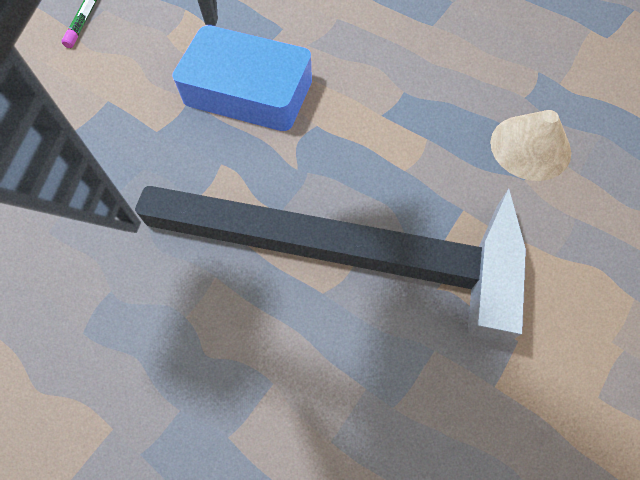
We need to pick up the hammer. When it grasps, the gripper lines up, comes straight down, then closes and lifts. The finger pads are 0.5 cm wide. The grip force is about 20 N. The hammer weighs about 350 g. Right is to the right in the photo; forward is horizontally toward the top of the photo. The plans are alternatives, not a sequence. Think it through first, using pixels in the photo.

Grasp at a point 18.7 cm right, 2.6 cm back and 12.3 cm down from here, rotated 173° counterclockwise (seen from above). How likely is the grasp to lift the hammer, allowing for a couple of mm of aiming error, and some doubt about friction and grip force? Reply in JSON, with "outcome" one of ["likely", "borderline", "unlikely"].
Open fingertips: [526, 356] and [545, 208]
Their height above the table: 0.5 cm
Way in: clear.
Between the pads: nothing. They close 0.8 cm to the side of it.
Answer: {"outcome": "unlikely"}

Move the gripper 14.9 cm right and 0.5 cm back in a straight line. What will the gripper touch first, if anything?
Path of the gripper's tip: [176, 113] to [553, 118]
Height above the table: 12.8 cm to 12.8 cm
Nothing is in the way.
Answer: Nothing

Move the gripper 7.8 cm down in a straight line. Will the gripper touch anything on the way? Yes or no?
Path of the gripper's tip: [176, 113] to [217, 206]
Height above the table: 12.8 cm to 5.0 cm
Nothing is in the way.
Answer: No
